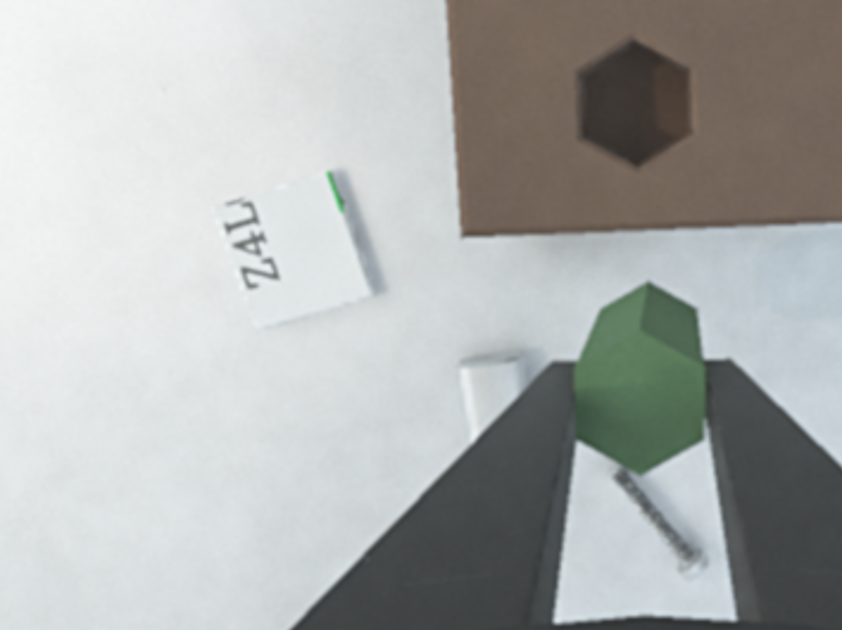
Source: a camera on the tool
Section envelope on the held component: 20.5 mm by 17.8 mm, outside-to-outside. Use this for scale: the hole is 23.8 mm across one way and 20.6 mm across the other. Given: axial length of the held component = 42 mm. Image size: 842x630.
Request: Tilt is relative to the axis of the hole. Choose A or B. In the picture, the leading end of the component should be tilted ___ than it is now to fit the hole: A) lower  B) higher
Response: B
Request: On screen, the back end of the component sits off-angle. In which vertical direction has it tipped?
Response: Up
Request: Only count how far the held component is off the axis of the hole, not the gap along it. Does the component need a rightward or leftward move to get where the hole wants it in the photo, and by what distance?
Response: Leftward, 2.3 mm
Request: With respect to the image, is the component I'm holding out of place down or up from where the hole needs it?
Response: down
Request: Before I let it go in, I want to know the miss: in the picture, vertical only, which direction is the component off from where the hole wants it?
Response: Down
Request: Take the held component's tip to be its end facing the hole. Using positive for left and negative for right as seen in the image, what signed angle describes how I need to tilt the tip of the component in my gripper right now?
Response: 2°
